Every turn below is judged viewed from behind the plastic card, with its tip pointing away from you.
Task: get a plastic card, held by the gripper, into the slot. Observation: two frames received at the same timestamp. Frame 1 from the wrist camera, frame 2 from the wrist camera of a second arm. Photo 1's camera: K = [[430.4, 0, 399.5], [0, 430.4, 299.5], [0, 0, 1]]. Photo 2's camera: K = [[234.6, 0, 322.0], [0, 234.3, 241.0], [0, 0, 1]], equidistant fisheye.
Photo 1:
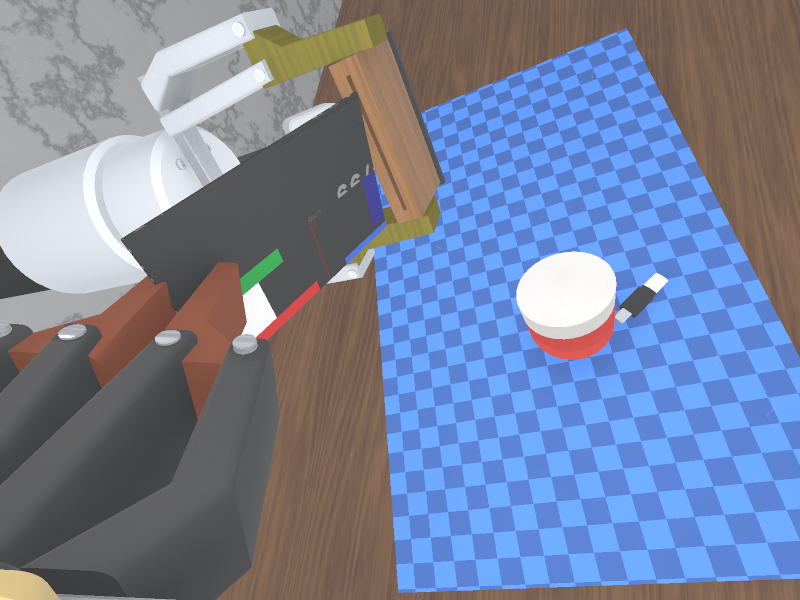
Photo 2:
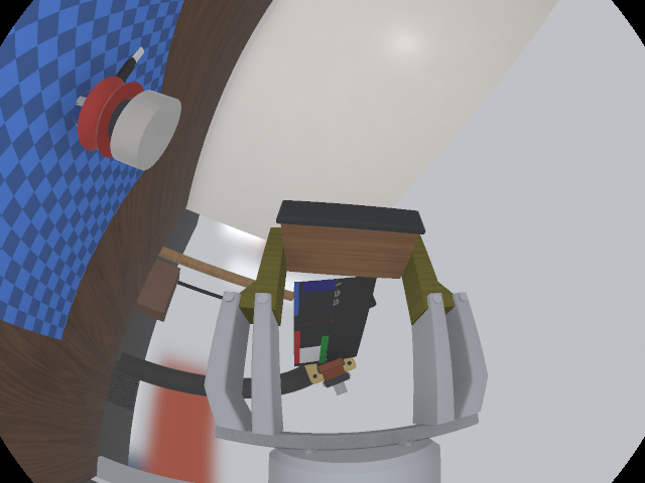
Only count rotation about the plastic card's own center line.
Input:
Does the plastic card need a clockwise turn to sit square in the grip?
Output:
yes
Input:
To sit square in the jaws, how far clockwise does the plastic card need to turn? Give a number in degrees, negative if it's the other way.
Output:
14
